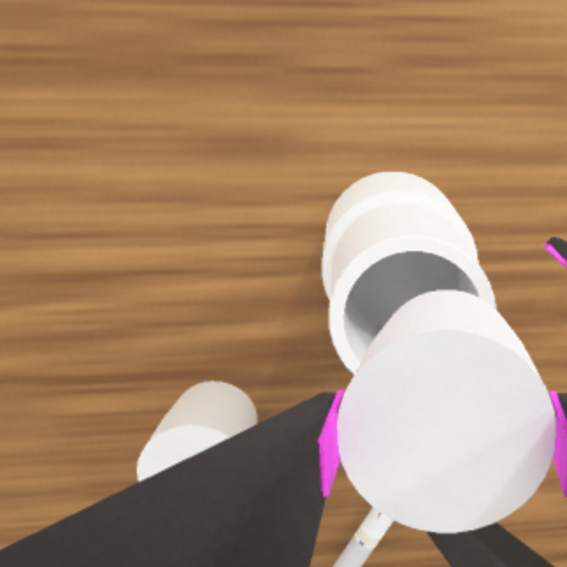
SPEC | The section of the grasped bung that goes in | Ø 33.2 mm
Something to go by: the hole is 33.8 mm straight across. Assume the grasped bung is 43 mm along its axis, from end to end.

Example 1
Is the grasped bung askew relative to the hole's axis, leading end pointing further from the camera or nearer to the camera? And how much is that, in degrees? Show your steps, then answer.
Leading end at (447, 357)
30 mm back along its center line: (446, 408)
If it were straight, that would be at (467, 417)
The difference has a component of 14.3 px nearer to the camera
At about 5.08 px/mm, that's 14.3 / 5.08 = 2.8 mm
Its rear end leans asin(2.8 / 30) = 5° that way, so its leading end points further from the camera
=> 5° further

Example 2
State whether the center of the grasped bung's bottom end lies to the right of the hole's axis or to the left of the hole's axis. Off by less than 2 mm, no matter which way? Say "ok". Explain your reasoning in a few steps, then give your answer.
Leading end at (447, 357), hole at (414, 320)
Gap along the axis ≈ 25.5 mm
Pushed straight in, it lands at (434, 320)
Its miss has a component of 19.6 px to the right
Scale that way ≈ 4.13 px/mm
Offset = 19.6 / 4.13 = 4.7 mm
=> Right

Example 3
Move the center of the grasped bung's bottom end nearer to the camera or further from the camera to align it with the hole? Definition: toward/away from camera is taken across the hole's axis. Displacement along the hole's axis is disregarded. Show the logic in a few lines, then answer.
Leading end at (447, 357), hole at (414, 320)
Gap along the axis ≈ 25.5 mm
Pushed straight in, it lands at (434, 320)
Its miss has a component of 5.8 px further from the camera
Scale that way ≈ 3.94 px/mm
Offset = 5.8 / 3.94 = 1.5 mm
=> Nearer

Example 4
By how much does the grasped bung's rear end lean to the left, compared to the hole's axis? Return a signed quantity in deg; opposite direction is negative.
6

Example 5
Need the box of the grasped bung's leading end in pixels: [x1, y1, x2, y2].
[378, 290, 514, 420]

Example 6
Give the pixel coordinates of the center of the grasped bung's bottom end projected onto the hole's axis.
(423, 357)

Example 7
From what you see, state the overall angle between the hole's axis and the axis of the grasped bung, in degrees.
8
